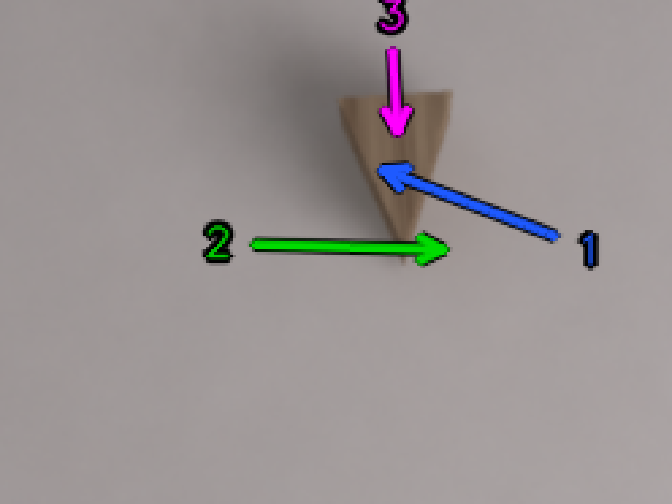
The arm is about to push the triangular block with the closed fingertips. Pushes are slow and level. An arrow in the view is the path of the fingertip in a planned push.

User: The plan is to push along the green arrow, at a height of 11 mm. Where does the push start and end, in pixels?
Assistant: From [255, 244] to [442, 249]

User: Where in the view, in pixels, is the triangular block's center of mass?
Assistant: [398, 158]

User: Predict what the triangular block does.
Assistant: It slides, and turns counterclockwise by about 35° (seen from above).
